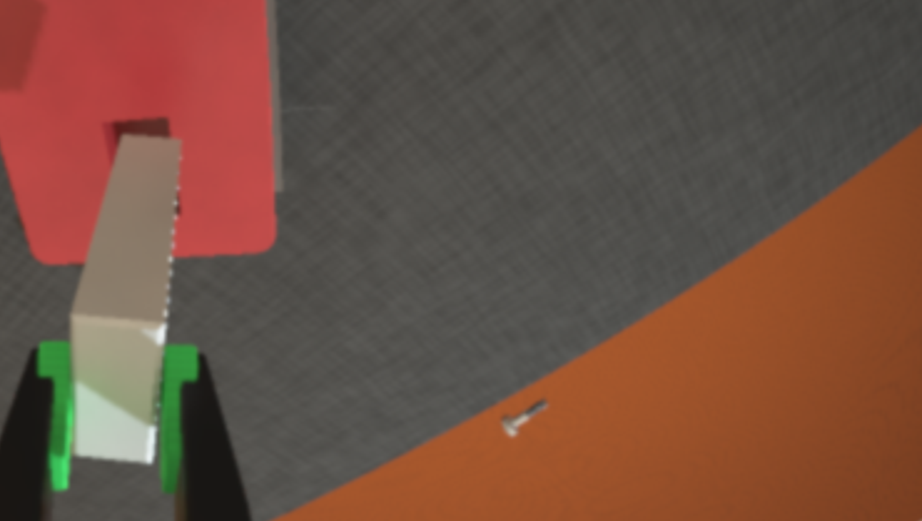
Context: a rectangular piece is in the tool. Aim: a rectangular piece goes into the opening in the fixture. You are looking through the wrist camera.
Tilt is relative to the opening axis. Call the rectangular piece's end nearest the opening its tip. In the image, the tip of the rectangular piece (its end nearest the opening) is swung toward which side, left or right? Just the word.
right
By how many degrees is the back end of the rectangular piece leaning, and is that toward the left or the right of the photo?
2°, toward the left.
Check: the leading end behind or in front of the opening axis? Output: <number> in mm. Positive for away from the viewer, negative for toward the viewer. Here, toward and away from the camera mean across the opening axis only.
-13.4
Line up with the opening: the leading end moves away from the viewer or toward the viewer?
Away
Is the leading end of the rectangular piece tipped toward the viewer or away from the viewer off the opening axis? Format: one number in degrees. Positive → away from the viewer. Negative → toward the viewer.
10
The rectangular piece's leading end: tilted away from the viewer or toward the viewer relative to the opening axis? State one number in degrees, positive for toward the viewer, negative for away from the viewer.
-10
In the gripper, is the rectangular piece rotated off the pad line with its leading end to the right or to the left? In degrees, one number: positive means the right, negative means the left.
5
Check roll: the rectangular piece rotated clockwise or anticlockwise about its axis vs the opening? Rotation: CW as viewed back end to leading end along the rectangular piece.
Clockwise
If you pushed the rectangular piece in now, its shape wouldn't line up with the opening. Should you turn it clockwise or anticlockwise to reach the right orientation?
Turn it anticlockwise.
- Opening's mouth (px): [143, 170]
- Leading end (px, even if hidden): [148, 191]
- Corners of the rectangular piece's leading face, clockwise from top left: [126, 137], [177, 141], [169, 242], [121, 237]
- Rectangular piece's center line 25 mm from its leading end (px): [142, 230]
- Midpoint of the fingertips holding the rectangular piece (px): [117, 364]
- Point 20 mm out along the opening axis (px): [139, 205]
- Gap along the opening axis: 31.0 mm
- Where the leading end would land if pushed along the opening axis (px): [154, 137]
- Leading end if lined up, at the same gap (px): [136, 226]
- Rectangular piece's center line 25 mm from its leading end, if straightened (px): [143, 244]
